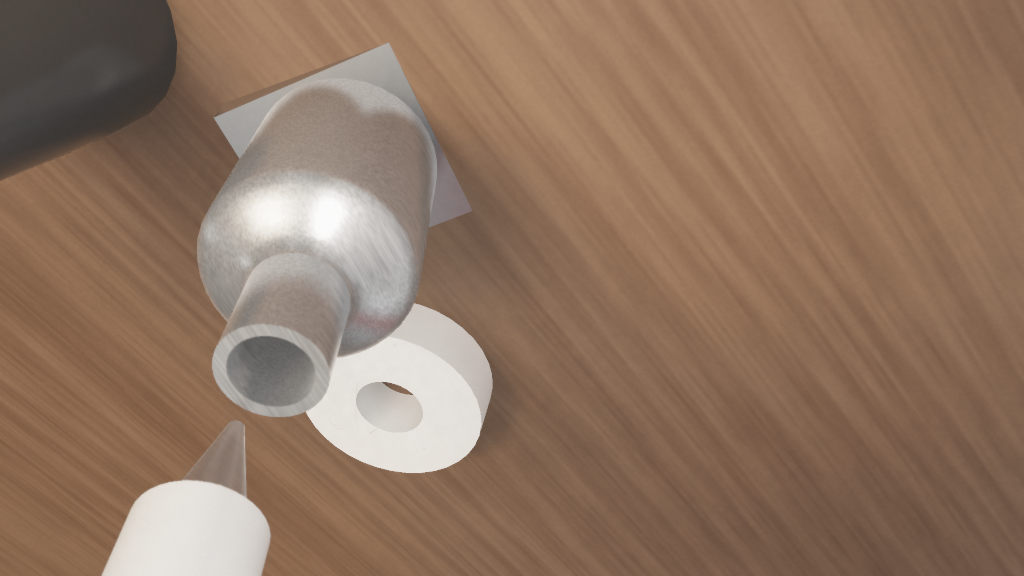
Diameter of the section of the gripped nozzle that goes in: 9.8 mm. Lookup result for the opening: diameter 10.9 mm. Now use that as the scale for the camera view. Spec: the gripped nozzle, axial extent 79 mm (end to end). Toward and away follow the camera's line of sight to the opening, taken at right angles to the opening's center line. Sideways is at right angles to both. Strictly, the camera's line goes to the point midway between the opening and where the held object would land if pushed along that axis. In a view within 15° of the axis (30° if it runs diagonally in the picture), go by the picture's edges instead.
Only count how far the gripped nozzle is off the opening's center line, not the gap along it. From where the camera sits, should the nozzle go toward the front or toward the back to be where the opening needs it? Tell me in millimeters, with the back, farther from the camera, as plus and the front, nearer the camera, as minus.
-8.4 mm
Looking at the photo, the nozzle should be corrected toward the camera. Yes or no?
Yes
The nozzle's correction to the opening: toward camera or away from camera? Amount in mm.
Toward camera, 8.4 mm.
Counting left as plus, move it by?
-1.6 mm
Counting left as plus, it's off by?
1.6 mm
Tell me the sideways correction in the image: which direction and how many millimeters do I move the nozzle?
Right, 1.6 mm
